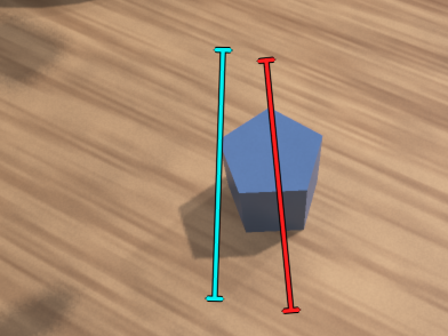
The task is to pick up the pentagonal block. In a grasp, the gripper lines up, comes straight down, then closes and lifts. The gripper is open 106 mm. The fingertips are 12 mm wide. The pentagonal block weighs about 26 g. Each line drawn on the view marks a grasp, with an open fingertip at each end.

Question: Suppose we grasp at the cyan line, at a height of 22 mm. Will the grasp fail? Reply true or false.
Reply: true
